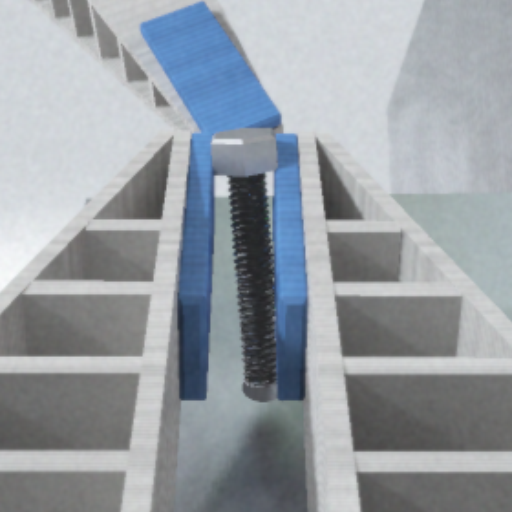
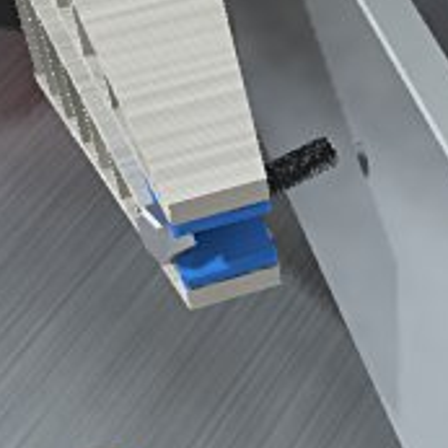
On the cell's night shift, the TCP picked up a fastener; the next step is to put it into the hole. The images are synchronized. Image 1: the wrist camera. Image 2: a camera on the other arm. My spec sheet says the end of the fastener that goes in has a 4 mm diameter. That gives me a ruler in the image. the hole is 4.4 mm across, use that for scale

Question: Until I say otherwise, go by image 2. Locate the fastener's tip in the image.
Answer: x=328, y=151
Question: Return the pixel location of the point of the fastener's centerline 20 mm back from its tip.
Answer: x=188, y=220
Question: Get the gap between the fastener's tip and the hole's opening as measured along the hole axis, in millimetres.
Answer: 3.4 mm
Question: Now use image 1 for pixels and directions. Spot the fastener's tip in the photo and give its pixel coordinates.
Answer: x=263, y=380
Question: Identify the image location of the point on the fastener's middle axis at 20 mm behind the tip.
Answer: x=247, y=182
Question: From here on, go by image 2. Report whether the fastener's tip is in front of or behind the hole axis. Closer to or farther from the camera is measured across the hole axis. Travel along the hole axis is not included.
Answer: behind
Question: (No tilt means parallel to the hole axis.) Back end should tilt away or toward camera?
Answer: away
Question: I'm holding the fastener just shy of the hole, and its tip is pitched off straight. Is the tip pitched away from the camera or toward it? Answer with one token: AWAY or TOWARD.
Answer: AWAY
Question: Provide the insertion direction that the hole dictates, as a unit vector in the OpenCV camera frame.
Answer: [0.94, -0.27, 0.21]
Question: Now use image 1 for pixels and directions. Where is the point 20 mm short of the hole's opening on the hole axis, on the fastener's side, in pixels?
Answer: x=261, y=223
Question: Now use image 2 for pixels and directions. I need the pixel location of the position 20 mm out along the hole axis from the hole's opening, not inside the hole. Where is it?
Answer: x=199, y=201
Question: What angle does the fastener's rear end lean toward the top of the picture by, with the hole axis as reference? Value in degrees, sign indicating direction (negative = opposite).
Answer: -11
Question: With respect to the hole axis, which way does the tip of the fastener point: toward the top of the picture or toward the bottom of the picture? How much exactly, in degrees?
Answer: up, 11°
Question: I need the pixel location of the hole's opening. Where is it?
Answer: x=362, y=160
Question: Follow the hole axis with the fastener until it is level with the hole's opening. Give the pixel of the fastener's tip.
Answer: x=355, y=144
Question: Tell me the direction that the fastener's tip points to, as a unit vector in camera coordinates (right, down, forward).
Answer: [0.77, -0.45, 0.44]
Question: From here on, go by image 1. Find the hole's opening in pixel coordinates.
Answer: x=263, y=387
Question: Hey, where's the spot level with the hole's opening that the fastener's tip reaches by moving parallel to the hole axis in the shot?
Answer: x=263, y=406
